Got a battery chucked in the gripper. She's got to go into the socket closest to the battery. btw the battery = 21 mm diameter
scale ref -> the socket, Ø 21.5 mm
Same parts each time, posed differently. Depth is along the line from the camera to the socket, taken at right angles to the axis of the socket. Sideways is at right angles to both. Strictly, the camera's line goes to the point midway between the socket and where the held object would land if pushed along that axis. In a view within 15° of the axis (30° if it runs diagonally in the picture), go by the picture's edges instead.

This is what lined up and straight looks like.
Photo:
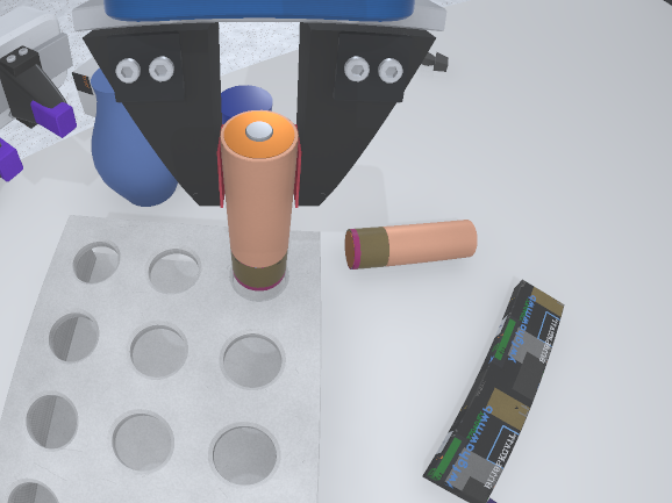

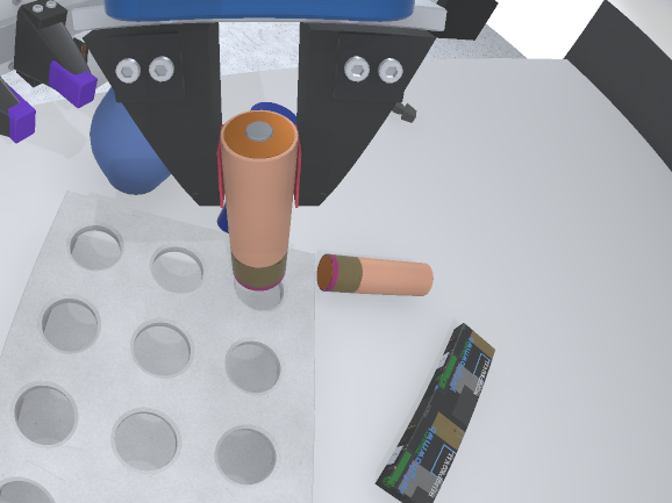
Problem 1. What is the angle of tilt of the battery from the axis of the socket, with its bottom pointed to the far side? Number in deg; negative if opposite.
+9

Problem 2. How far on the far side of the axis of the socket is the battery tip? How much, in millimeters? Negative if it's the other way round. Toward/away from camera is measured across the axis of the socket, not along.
-3

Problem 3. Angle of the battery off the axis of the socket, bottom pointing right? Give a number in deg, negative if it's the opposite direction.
+15

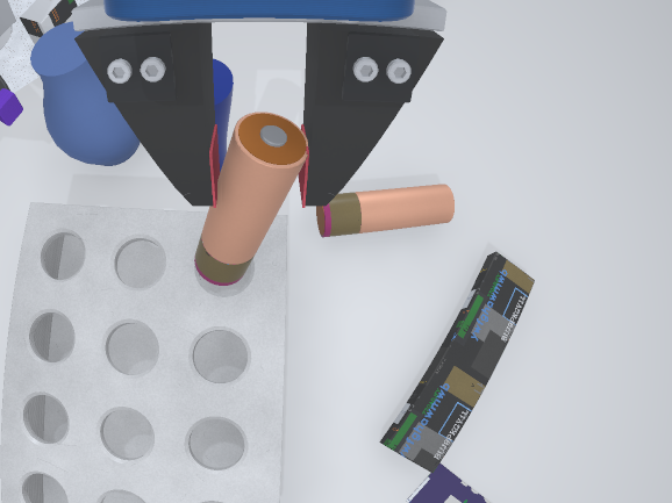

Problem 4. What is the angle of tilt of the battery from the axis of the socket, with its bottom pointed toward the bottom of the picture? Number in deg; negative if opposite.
+16

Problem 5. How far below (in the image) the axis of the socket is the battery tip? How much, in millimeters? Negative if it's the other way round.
-1

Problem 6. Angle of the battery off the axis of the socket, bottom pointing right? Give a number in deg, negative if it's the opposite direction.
-14
